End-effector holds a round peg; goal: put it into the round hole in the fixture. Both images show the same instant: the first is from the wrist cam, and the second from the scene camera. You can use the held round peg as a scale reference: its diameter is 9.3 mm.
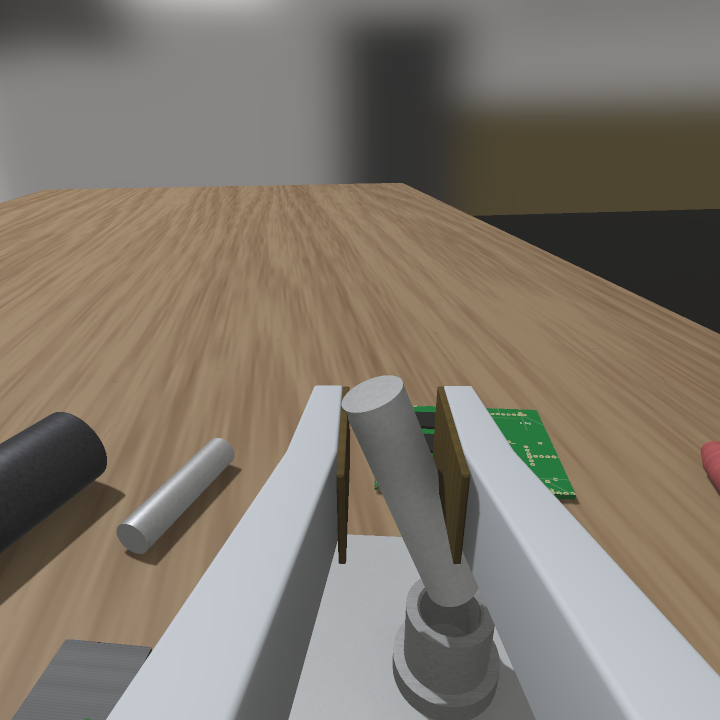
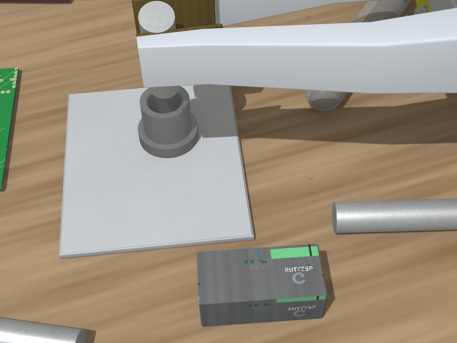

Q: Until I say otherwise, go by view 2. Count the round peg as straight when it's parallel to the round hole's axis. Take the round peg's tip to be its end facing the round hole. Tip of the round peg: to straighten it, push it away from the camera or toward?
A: Toward
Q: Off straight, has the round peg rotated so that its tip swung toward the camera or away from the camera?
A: Away from the camera
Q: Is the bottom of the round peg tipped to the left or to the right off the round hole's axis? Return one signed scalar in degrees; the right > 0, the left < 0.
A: 0
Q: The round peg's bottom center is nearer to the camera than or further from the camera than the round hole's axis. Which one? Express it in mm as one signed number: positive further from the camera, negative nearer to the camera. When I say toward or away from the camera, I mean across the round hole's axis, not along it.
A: -0.1
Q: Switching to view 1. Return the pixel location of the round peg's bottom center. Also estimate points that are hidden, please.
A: x=452, y=582
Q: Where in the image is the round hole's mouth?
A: x=450, y=607
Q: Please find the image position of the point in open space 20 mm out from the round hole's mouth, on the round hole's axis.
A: x=459, y=519
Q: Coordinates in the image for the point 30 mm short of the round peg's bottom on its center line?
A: x=394, y=445
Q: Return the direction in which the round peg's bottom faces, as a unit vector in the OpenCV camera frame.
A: [0.36, 0.85, 0.39]
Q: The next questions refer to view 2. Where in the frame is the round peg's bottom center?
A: x=164, y=85
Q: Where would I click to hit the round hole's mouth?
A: x=164, y=100
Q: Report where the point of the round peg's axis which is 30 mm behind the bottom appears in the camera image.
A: x=158, y=35
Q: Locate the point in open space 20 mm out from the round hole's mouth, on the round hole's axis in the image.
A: x=158, y=50
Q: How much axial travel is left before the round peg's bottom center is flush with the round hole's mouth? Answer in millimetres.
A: 6.5 mm
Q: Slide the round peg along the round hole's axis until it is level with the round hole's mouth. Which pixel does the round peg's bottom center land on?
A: x=166, y=100
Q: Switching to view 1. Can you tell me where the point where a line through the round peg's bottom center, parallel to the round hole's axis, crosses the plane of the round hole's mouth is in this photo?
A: x=450, y=609
